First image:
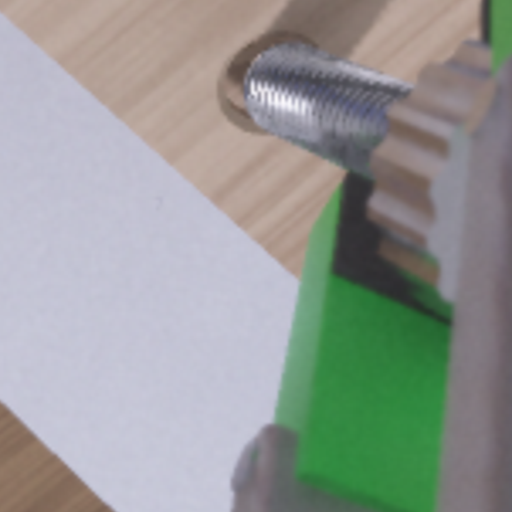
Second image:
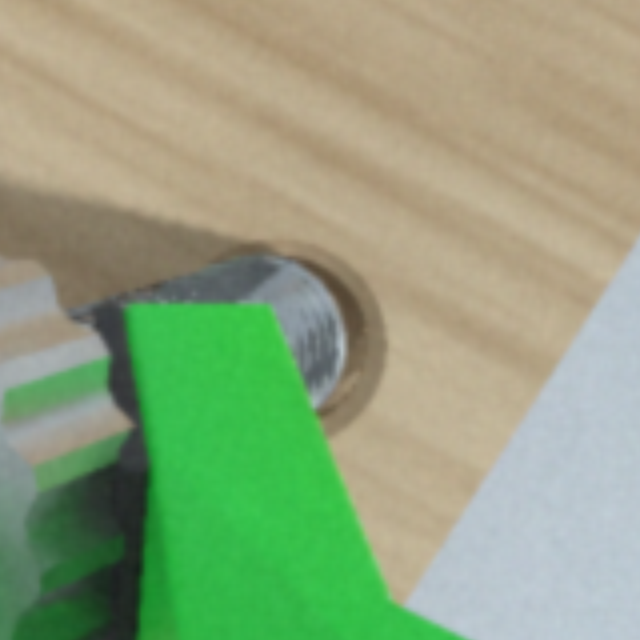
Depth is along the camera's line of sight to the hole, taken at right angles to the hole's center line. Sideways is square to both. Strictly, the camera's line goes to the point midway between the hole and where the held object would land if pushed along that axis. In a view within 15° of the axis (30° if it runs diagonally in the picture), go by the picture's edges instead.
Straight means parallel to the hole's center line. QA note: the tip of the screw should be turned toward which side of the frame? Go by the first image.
Right
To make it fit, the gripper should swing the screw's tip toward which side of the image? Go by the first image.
Right
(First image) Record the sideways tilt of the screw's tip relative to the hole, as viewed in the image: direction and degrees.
Left, 15°
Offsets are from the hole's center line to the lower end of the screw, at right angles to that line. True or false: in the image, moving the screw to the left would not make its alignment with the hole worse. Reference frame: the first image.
True
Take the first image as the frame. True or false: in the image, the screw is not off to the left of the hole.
True
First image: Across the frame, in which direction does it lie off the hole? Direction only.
right
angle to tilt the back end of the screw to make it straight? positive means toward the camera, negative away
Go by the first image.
-11°
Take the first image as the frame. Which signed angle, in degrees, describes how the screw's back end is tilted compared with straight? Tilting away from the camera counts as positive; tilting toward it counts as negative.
-11°
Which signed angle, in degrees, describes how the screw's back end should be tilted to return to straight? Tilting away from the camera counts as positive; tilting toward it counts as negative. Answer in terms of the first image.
+11°
